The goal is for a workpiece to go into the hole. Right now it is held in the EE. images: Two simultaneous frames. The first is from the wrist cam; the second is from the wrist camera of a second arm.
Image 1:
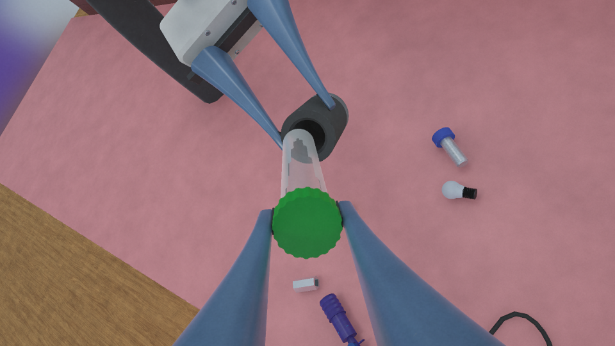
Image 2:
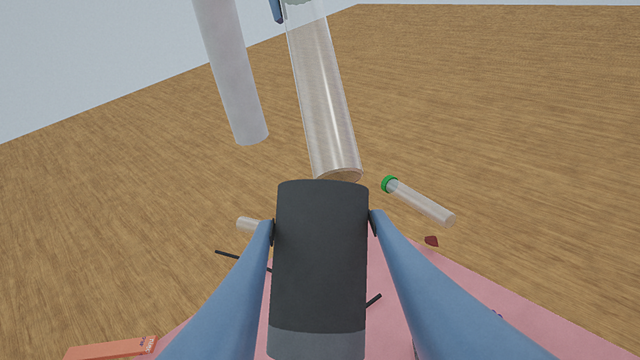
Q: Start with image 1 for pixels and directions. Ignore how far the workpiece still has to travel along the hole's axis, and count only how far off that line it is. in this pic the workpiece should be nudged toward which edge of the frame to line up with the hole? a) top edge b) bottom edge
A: a
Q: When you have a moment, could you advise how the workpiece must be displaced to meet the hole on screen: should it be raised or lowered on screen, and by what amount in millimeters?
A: Raised, 4.1 mm
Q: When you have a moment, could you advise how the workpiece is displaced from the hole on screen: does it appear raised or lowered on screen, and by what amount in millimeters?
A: Lowered, 4.1 mm
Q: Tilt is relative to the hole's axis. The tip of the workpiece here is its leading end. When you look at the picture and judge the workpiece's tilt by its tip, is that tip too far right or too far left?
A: The tip is too far left.
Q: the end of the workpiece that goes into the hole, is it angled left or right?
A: left
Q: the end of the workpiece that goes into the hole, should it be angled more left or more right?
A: right
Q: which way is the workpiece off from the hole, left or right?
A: left
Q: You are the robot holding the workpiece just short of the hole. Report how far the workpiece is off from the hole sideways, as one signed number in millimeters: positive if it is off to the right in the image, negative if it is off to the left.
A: -5.8 mm
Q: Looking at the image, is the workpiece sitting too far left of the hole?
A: Yes
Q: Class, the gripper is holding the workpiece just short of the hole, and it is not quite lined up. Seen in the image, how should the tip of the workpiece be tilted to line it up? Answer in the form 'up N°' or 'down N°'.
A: up 2°
